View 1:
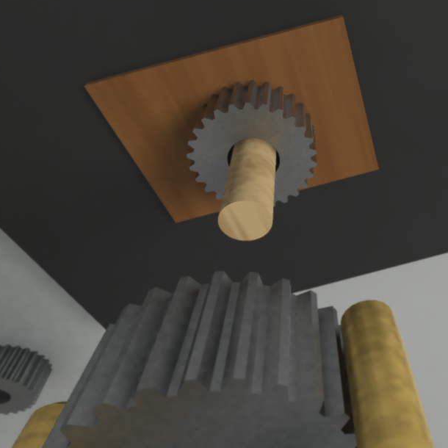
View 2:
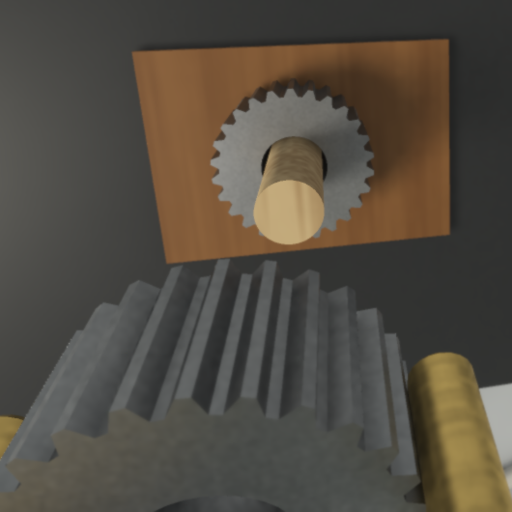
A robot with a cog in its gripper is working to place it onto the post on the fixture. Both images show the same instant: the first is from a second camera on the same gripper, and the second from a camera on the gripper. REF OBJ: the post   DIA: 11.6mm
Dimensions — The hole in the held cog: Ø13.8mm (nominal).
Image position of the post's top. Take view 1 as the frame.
[245, 221]
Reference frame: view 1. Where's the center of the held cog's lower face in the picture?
[233, 369]
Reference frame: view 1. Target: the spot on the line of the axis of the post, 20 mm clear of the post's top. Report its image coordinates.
[235, 296]
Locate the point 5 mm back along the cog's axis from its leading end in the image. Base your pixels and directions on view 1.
[227, 404]
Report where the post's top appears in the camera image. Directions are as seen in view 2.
[289, 212]
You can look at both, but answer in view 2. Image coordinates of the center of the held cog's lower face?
[243, 393]
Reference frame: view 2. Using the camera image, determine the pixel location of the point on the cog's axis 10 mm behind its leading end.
[225, 492]
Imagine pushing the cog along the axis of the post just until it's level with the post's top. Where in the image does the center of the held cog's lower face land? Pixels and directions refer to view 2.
[271, 239]
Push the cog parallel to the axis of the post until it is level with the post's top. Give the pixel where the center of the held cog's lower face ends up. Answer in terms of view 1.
[253, 202]
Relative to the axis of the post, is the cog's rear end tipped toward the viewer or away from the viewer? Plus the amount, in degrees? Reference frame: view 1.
9 degrees toward
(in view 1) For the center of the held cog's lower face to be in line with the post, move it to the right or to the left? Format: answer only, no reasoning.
Left
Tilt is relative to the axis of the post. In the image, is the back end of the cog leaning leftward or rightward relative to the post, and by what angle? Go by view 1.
Leftward, 2°
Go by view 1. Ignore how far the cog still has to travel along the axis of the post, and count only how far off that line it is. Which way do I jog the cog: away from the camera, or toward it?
away
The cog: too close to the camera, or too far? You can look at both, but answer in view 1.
Too close
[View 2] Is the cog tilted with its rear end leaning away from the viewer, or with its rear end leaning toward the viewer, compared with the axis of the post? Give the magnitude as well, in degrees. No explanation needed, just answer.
10 degrees away
